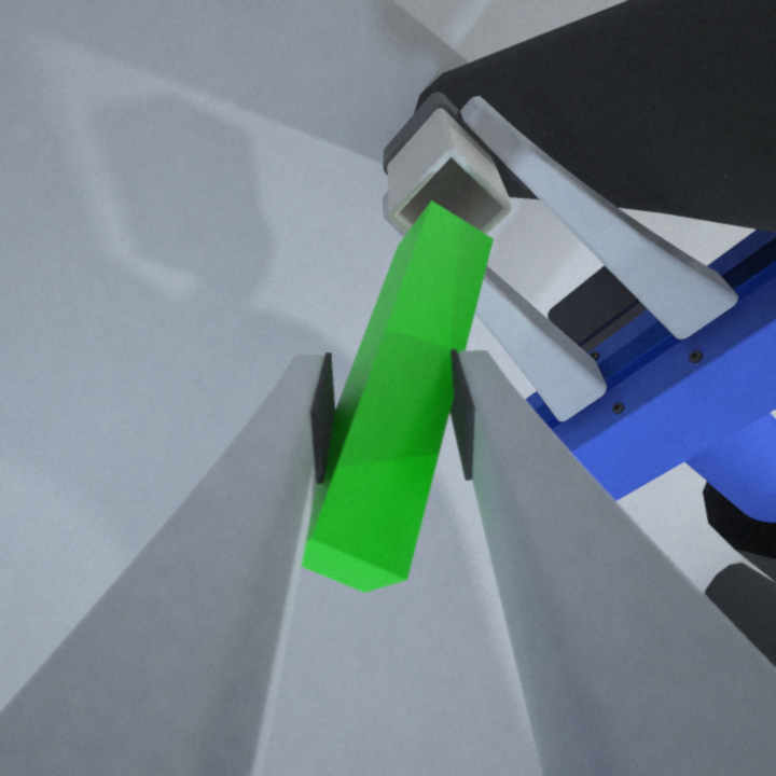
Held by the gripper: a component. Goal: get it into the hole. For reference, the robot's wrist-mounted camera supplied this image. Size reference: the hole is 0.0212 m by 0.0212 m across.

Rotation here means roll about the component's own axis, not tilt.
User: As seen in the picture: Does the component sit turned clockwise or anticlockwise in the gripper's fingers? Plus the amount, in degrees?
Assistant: Clockwise, 28°

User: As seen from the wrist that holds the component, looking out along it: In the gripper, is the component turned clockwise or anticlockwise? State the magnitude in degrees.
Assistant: Clockwise, 28°

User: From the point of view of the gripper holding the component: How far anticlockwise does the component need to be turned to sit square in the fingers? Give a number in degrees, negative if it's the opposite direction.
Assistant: 28

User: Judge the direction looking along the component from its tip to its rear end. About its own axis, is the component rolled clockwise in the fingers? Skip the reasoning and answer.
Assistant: No
